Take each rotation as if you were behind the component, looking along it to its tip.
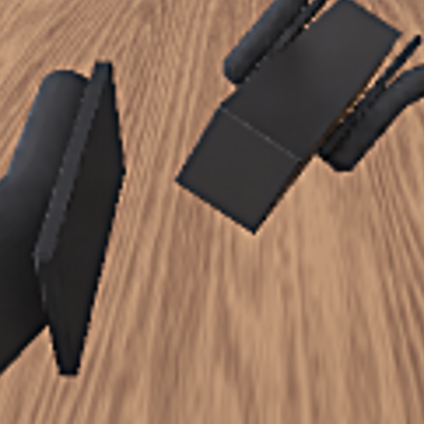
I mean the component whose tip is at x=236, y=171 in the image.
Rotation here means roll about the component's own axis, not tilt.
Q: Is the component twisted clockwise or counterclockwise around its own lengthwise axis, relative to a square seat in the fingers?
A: clockwise
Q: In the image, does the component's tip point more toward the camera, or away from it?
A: toward
